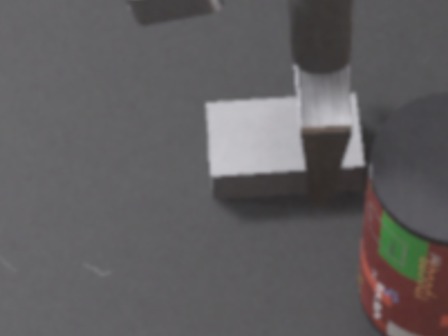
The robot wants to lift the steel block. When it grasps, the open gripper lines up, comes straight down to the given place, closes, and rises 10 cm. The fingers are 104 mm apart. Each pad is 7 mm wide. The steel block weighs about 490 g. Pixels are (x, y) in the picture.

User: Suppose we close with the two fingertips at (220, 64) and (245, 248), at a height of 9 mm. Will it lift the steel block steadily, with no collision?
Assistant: Yes.
